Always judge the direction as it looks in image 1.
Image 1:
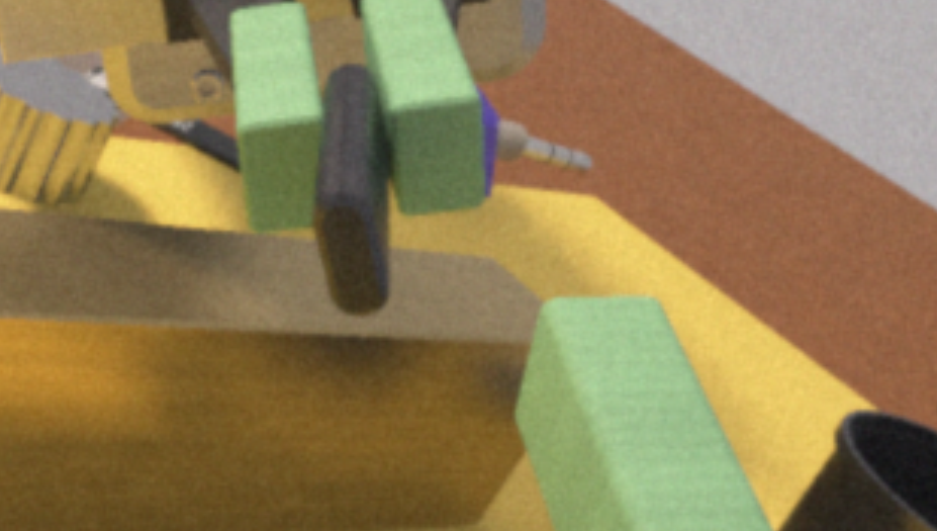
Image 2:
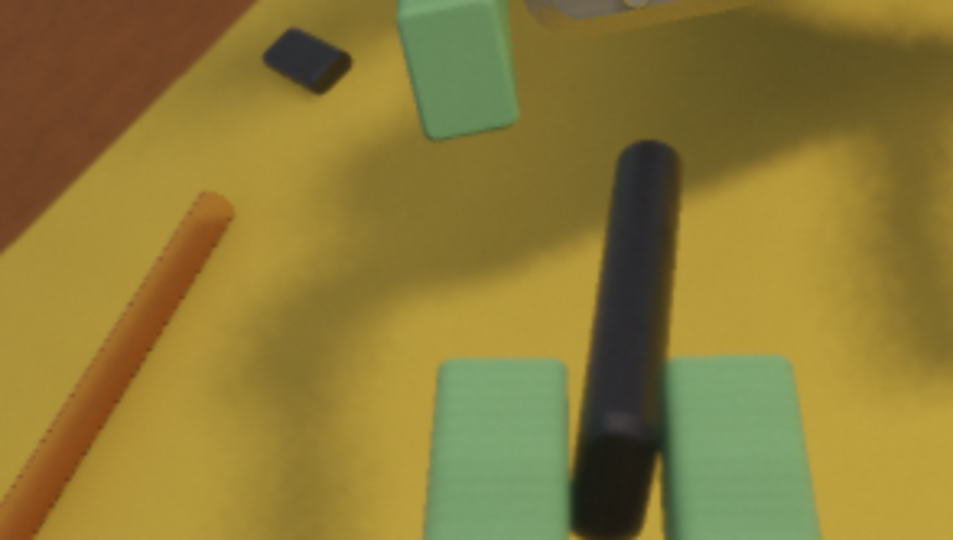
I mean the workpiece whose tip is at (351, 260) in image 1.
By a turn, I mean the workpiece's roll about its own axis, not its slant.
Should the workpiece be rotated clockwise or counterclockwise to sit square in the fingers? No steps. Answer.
Clockwise
